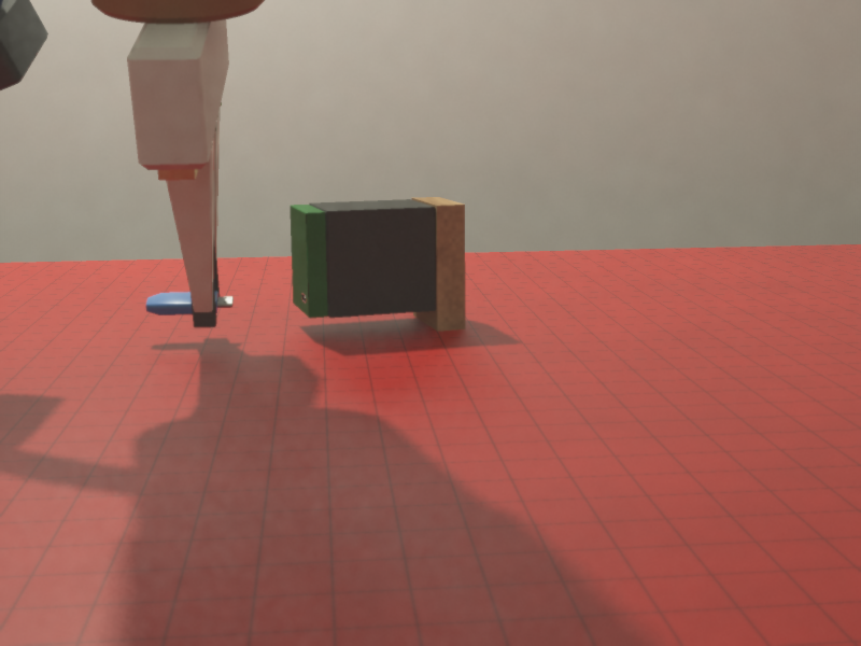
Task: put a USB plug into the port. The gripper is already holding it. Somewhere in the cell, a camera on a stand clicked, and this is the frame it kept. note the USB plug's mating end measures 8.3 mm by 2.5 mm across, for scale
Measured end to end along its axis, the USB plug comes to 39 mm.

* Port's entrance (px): (303, 298)
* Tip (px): (232, 302)
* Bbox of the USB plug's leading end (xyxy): [232, 296, 233, 307]
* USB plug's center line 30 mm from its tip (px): (166, 303)
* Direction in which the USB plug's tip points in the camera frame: [1.00, -0.03, 0.09]
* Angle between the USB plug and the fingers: 90 deg
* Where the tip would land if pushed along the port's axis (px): (303, 297)
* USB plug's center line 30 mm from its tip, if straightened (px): (166, 306)
